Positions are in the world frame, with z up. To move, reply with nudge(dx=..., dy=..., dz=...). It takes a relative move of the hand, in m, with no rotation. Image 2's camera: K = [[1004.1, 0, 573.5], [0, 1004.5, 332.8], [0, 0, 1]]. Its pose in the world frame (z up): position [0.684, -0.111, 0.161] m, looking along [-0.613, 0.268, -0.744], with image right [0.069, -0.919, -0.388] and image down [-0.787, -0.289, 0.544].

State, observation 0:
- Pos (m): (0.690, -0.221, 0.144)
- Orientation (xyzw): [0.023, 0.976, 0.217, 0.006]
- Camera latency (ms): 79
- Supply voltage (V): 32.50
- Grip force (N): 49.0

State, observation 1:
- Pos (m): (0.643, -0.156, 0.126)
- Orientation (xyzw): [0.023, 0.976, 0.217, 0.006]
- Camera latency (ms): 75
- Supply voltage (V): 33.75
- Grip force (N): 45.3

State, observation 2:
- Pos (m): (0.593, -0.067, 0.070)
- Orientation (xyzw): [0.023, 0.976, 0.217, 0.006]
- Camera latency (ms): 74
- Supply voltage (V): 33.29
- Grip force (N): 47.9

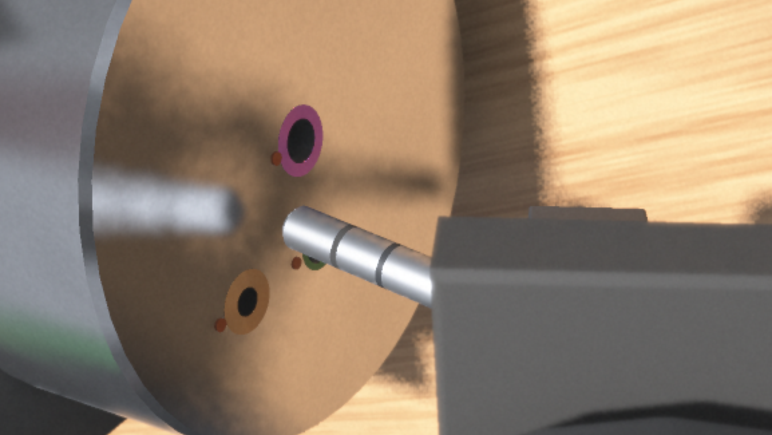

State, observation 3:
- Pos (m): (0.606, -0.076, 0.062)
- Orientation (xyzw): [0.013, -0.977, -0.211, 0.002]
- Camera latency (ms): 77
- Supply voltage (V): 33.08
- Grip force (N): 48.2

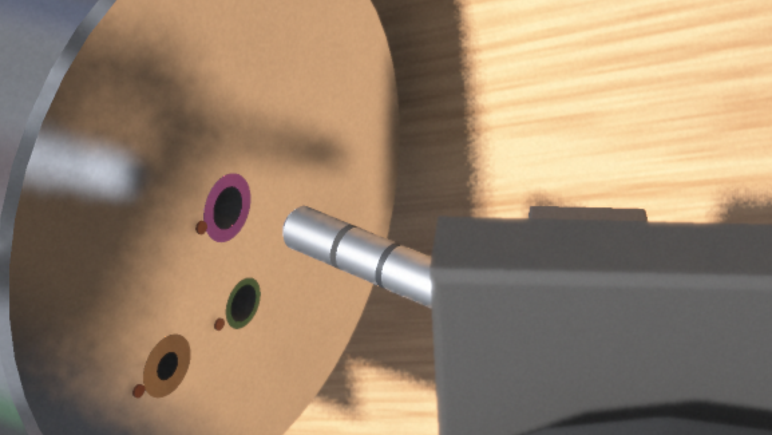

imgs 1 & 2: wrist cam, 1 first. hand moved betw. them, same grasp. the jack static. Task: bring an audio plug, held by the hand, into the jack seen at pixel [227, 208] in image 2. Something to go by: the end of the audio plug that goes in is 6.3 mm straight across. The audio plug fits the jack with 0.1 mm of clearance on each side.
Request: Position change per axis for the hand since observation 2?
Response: (0.013, -0.009, -0.008)
